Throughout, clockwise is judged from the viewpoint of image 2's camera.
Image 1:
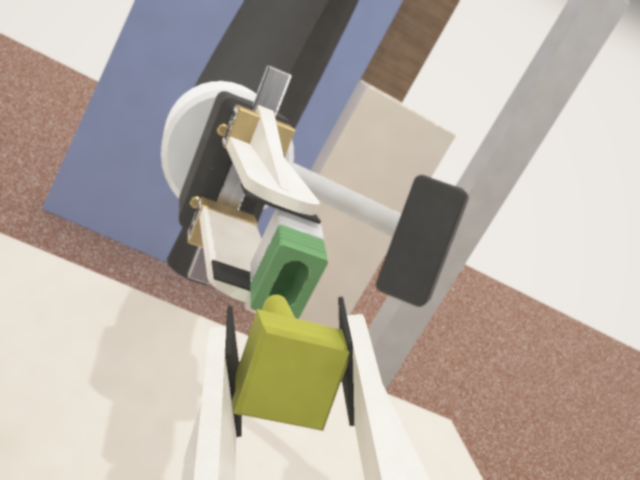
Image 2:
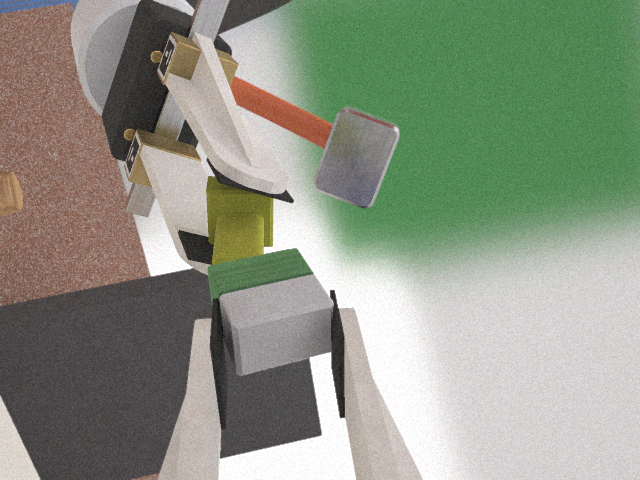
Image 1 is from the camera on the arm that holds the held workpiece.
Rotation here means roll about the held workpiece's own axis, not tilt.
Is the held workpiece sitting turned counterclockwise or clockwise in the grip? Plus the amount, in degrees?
22 degrees counterclockwise
